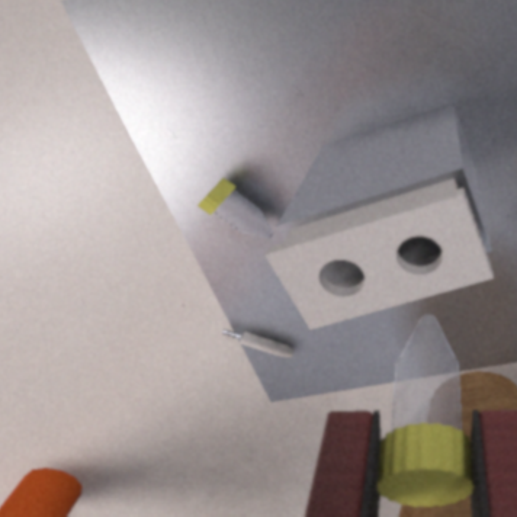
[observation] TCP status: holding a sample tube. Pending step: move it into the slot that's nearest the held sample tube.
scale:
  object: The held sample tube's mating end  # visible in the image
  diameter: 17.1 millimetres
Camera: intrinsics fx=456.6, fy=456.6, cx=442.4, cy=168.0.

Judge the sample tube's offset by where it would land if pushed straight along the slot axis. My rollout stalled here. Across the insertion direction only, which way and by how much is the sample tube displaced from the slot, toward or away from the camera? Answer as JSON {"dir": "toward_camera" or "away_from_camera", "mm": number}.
{"dir": "toward_camera", "mm": 5}

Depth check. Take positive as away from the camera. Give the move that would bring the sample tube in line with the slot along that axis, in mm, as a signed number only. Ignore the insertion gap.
+5

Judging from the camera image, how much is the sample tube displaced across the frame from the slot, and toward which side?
3 mm toward the right

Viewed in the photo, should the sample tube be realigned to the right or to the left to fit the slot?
Left

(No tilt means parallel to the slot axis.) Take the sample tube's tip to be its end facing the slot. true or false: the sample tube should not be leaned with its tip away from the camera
false
